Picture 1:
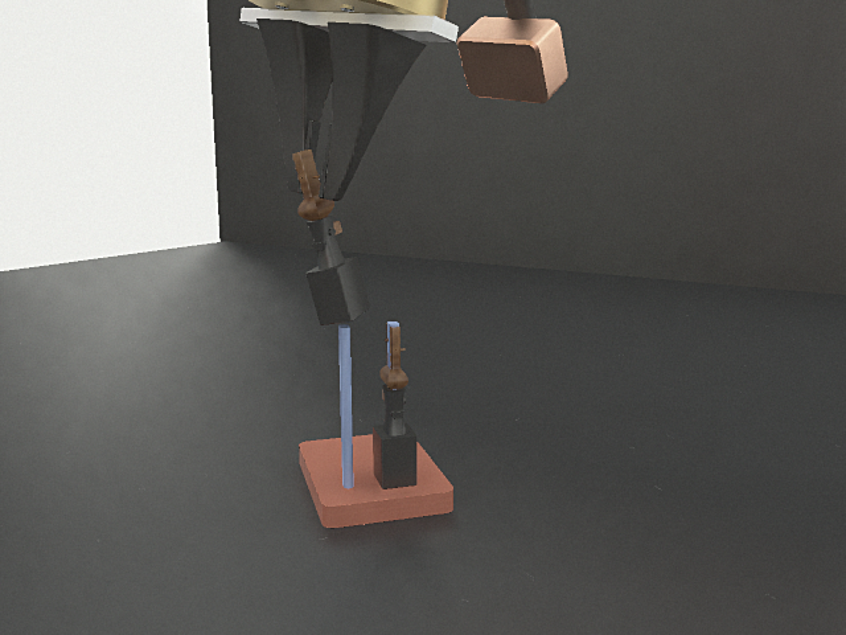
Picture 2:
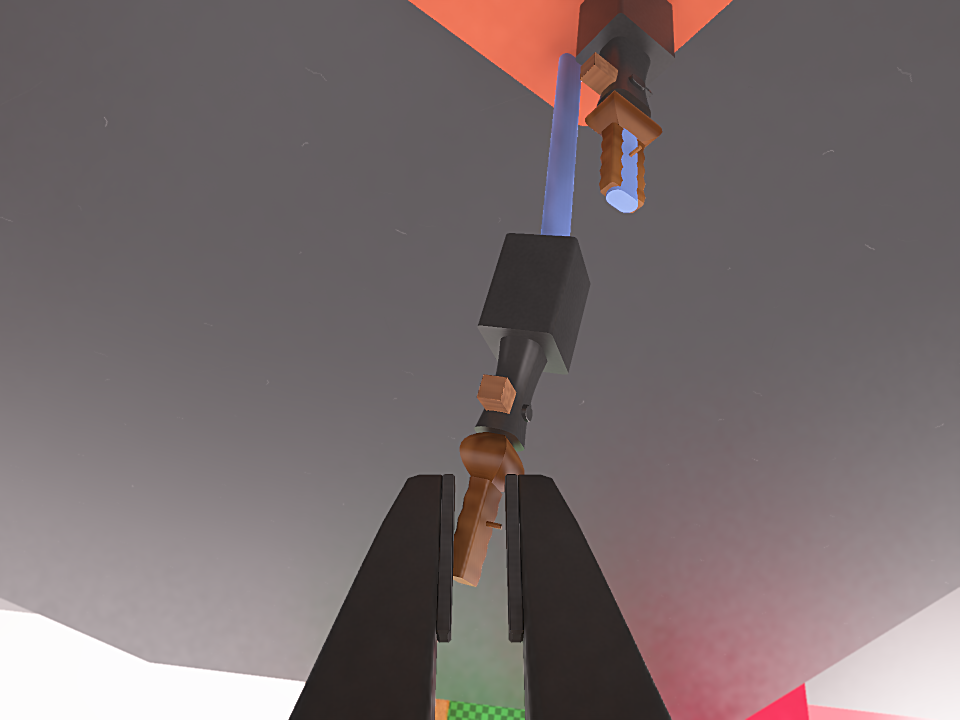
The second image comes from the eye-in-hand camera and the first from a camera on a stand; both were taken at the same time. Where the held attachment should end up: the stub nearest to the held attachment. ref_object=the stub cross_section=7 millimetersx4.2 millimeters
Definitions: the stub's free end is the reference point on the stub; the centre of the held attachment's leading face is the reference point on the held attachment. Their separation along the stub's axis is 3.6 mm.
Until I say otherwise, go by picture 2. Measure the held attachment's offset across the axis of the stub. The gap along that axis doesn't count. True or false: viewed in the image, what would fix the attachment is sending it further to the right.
True
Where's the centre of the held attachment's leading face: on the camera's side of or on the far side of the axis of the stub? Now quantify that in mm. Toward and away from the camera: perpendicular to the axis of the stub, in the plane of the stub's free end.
camera's side, 2 mm
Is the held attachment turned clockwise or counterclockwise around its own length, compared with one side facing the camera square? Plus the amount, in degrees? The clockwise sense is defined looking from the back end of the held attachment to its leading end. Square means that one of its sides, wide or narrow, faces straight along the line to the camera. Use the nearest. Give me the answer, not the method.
counterclockwise, 21°
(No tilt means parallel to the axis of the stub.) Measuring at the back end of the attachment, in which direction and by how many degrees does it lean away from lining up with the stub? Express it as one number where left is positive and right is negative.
+9°
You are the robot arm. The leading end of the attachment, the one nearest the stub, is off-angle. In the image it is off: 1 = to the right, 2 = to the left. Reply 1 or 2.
1
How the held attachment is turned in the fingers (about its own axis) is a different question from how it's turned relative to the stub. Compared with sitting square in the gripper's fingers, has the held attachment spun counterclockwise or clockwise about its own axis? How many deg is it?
counterclockwise, 17°
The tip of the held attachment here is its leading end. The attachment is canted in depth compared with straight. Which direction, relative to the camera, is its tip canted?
Toward the camera
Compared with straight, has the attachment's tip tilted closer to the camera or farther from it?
Closer to the camera.
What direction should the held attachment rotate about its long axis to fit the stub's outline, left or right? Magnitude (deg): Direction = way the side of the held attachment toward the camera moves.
left, 39°
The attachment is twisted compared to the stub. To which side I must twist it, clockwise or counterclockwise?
Counterclockwise
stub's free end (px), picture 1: x=344, y=326
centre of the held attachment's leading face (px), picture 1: x=345, y=316
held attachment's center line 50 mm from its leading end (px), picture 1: x=313, y=196
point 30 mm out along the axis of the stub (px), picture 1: x=342, y=252
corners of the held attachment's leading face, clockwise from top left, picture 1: x=319, y=325, x=339, y=311, x=371, y=307, x=351, y=321
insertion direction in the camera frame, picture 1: [0.00, 0.98, 0.20]
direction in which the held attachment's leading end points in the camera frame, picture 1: [0.23, 0.94, 0.24]
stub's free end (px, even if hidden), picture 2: x=553, y=253
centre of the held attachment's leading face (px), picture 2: x=549, y=259
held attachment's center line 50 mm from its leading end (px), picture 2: x=487, y=483
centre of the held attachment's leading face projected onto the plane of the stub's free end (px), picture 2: x=550, y=246
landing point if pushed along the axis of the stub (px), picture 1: x=345, y=325
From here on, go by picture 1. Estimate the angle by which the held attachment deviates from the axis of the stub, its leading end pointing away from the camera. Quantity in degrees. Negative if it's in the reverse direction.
1
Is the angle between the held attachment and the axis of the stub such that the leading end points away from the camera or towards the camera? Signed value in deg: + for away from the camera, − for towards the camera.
1
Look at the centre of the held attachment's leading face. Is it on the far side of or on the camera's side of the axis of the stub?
far side
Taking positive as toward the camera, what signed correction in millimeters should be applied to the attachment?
+2 mm
